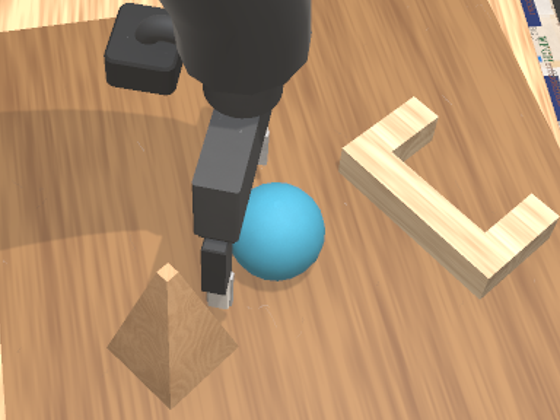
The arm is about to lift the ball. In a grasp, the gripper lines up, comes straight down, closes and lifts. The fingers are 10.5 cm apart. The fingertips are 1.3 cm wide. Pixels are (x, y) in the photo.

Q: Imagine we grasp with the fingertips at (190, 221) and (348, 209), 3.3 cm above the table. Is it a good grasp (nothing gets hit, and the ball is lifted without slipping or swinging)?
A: Yes
